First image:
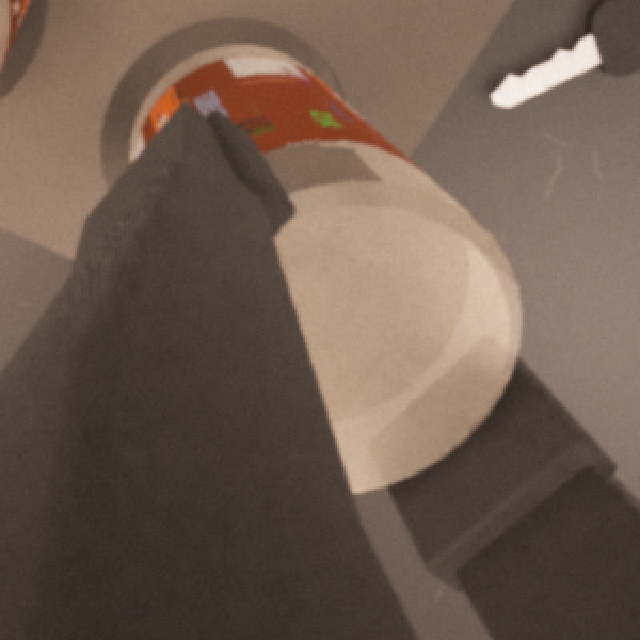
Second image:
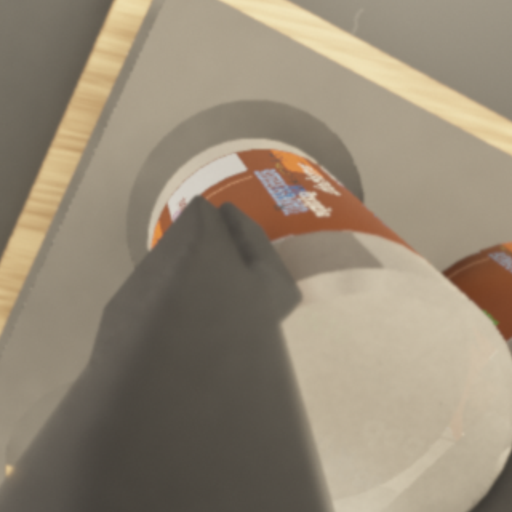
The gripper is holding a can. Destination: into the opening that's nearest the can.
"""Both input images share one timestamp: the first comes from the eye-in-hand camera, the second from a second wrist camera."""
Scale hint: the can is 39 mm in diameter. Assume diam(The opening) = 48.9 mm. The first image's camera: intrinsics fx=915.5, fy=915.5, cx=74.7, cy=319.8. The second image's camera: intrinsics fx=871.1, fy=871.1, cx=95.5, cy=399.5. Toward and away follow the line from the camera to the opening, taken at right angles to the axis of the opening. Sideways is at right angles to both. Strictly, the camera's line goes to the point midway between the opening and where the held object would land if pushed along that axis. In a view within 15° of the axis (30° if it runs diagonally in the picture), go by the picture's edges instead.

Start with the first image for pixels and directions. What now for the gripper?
It's lined up and straight, so slide it straight in.
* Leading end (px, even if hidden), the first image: [231, 147]
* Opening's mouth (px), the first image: [224, 146]
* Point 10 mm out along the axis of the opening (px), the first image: [231, 160]
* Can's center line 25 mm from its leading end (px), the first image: [253, 188]
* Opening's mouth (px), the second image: [244, 223]
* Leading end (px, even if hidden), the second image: [244, 236]
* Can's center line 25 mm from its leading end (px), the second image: [264, 275]
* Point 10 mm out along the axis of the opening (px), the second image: [251, 237]
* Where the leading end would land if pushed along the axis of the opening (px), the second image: [241, 229]
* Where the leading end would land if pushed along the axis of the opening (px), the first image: [228, 140]
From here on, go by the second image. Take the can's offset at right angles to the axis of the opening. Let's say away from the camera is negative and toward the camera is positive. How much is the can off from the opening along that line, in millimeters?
-0.7 mm
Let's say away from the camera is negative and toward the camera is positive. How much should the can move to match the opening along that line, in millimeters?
+0.7 mm
